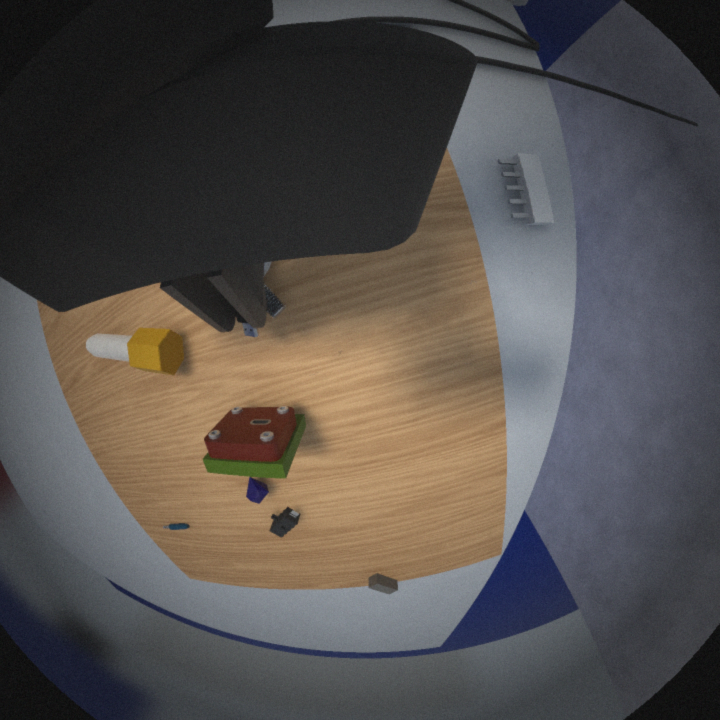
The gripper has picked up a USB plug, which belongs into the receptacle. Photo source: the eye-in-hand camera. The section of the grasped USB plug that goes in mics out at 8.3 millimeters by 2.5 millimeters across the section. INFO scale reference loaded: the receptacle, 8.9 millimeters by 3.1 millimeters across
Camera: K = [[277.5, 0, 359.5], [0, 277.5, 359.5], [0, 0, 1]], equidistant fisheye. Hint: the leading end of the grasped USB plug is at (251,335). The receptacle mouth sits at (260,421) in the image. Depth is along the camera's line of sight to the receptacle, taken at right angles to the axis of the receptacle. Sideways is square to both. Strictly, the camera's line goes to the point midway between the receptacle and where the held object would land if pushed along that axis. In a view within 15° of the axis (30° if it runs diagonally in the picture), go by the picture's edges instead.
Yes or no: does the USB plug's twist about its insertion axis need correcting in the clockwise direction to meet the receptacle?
No
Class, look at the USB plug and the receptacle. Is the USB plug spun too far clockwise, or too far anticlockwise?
clockwise
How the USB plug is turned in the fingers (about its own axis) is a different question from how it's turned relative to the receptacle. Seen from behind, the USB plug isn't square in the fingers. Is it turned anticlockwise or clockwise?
clockwise
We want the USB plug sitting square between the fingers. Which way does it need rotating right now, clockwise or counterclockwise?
It needs rotating counterclockwise, by 32°.
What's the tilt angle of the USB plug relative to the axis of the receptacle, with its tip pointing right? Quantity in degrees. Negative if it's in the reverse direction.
5
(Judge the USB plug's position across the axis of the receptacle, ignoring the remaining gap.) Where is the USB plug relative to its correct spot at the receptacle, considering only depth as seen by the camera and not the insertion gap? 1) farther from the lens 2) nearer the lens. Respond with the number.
2
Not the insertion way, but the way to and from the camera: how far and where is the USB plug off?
2.5 mm too close to the camera
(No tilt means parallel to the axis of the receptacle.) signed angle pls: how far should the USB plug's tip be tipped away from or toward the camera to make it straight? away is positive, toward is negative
-13°
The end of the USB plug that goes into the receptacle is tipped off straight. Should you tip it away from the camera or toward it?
toward
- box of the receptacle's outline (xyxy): [252, 420, 268, 423]
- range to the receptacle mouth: 14.1 cm
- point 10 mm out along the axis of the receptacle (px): (256,403)
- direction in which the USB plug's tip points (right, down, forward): [0.05, 0.87, 0.49]
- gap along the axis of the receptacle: 0.0431 m
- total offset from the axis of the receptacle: 0.0043 m
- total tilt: 13°
